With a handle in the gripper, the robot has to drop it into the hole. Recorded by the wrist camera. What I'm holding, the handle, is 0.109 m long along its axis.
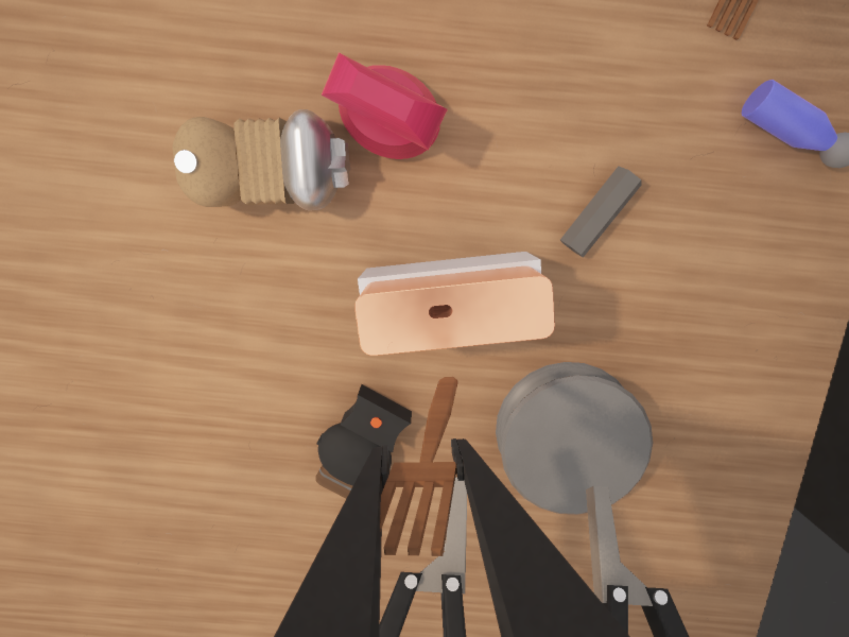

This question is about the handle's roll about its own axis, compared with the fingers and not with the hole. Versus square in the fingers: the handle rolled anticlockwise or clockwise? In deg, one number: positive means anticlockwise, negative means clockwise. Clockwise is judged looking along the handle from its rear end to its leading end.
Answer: 0.6

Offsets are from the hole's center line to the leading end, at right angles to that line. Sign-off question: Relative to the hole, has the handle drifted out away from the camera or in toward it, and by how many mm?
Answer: Out away from the camera, 24.1 mm

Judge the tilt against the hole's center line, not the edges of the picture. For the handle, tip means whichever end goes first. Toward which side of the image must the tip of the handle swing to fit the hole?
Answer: Left
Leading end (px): [449, 378]
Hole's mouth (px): [440, 311]
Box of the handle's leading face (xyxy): [443, 376, 454, 381]
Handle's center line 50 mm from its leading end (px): [434, 432]
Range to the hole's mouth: 23.9 cm

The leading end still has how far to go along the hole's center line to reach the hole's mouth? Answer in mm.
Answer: Hard to tell from nearly end-on: roughly 15 to 40 mm. A side view would settle it.
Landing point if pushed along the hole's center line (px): [447, 361]
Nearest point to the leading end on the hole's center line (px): [441, 323]
